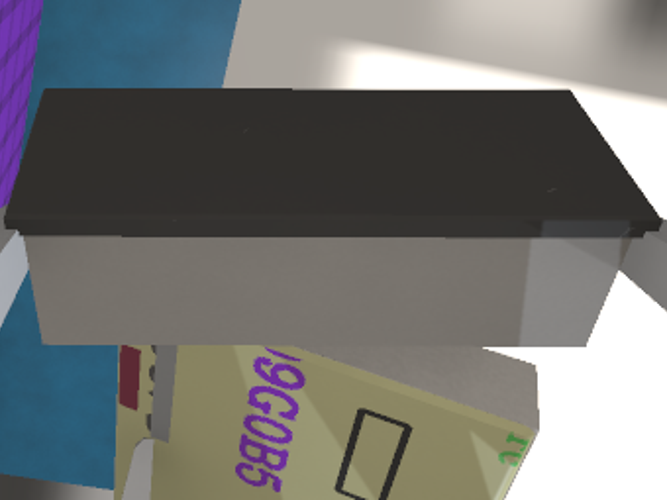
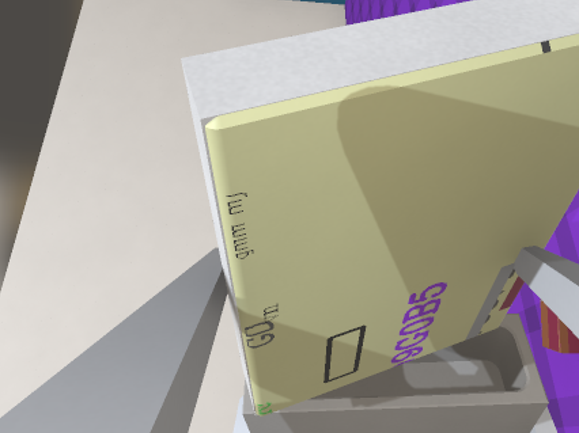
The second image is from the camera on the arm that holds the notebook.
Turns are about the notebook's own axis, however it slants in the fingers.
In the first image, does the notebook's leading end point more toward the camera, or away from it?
toward

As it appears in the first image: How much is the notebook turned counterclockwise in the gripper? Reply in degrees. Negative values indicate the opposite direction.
-19

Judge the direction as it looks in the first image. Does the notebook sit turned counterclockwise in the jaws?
no
